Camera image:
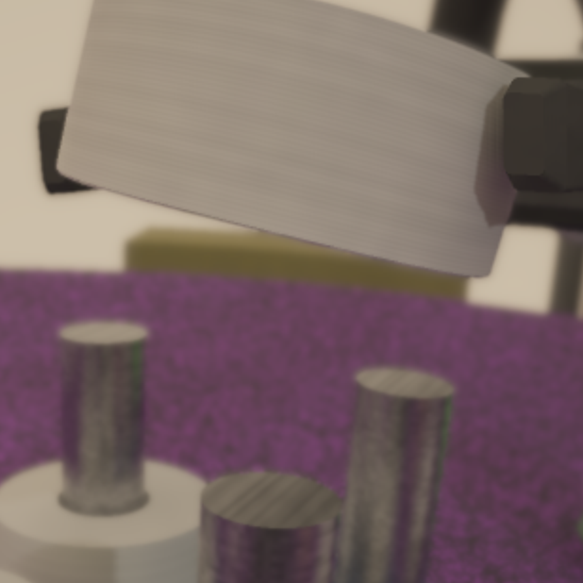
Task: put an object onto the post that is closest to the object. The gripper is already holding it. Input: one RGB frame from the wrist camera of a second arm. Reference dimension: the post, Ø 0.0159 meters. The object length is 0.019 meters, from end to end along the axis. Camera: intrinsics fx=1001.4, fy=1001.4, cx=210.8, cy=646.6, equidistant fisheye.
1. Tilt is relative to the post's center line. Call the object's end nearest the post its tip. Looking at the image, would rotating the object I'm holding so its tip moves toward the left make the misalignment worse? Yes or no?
Yes
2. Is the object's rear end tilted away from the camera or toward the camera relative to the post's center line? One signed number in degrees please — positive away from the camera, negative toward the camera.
+2
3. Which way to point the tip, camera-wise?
Away from the camera.
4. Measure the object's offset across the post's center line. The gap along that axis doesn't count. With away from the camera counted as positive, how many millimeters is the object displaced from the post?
-3.2 mm
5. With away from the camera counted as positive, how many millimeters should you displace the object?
3.2 mm
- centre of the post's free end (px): [271, 498]
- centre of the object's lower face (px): [276, 213]
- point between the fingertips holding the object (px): [256, 135]
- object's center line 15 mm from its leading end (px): [313, 68]
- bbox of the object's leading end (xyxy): [57, 166, 490, 280]
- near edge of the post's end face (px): [269, 527]
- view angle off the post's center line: 67°
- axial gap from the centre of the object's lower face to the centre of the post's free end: 31.8 mm
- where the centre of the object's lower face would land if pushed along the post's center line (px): [257, 508]
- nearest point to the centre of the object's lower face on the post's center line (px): [291, 211]
